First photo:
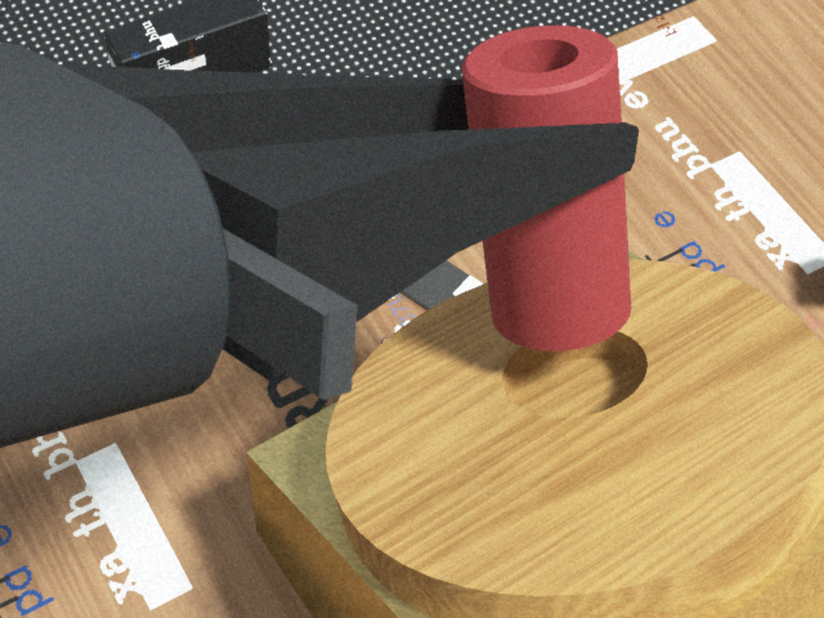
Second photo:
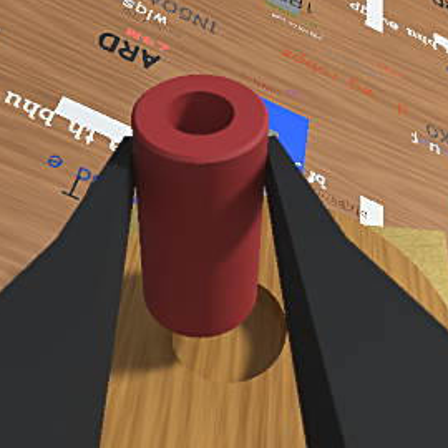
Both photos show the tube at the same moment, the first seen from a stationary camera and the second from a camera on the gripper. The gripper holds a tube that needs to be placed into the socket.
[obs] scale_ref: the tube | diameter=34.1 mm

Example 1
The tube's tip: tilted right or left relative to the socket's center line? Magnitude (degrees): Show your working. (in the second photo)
Tip at (200, 287)
50 mm back along its center line: (200, 164)
If it were straight, that would be at (191, 173)
The difference has a component of 8.8 px right
At about 3.88 px/mm, that's 8.8 / 3.88 = 2.3 mm
Its tail end leans asin(2.3 / 50) = 3° that way, so its tip points left
So: 3° left
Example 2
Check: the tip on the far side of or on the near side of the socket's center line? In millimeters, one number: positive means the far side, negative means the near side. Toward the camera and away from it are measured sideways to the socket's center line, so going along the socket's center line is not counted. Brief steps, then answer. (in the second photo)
The second photo: tip at (200, 287), socket at (227, 325)
The first photo: tip at (560, 309), socket at (574, 370)
Let g be the gap along the axis, d the offset away from the second photo's camera, and s the offset to the right in the second photo
s ≈ -7.7 mm
In the second photo it looks 11.0 mm out along the axis: 0.51 g + 0.86 d + 0.03 s = 11.0
In the first photo it looks 15.2 mm out along the axis: 0.79 g + 0.41 d - 0.46 s = 15.2
Solving: g = 11.5 mm, d = 6.2 mm
So: +6.2
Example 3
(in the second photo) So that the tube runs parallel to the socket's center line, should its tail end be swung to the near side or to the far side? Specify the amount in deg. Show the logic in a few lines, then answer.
Tip at (200, 287)
50 mm back along its center line: (200, 164)
If it were straight, that would be at (191, 173)
The difference has a component of 9.2 px to the far side
At about 2.88 px/mm, that's 9.2 / 2.88 = 3.2 mm
Its tail end leans asin(3.2 / 50) = 4° that way, so its tip points to the near side
So: 4° to the near side
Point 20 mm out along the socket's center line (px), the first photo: (562, 304)
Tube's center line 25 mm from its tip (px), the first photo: (553, 222)
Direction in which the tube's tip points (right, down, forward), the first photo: [0.13, 0.82, 0.56]
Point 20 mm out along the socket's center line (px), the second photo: (226, 287)
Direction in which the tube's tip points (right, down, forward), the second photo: [0.00, 0.82, 0.57]
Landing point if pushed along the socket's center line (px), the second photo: (201, 309)
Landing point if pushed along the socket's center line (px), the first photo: (567, 346)
